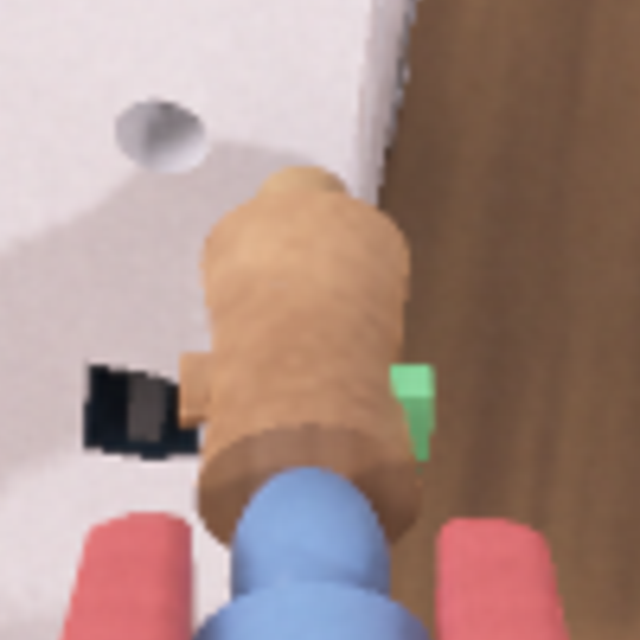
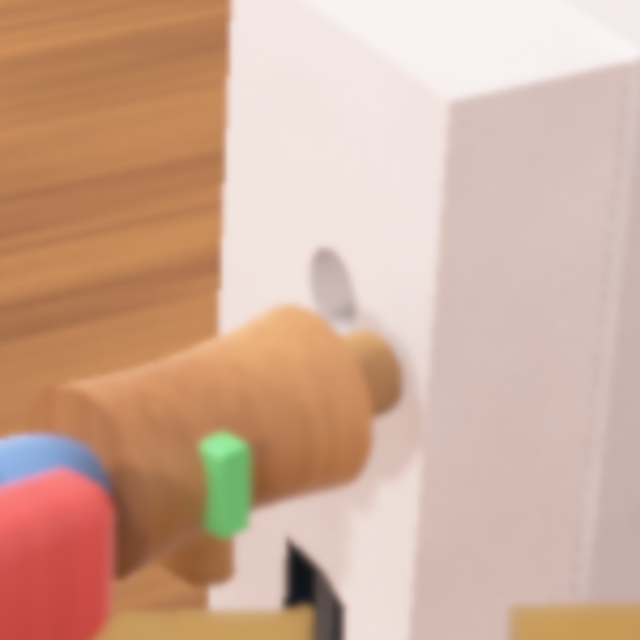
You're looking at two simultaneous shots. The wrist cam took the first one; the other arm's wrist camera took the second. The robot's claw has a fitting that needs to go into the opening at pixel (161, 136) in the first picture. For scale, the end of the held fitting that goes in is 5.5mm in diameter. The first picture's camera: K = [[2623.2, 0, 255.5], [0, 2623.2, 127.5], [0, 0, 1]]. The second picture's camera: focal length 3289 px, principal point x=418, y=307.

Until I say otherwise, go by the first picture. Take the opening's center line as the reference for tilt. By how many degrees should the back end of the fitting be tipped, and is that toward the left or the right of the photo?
9°, toward the left.

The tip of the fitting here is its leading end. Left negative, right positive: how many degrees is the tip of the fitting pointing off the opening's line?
-9°

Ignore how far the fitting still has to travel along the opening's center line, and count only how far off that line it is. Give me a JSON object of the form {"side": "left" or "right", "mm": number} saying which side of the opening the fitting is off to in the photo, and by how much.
{"side": "right", "mm": 8.9}

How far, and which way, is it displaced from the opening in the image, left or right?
8.9 mm right

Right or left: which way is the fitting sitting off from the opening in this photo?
right
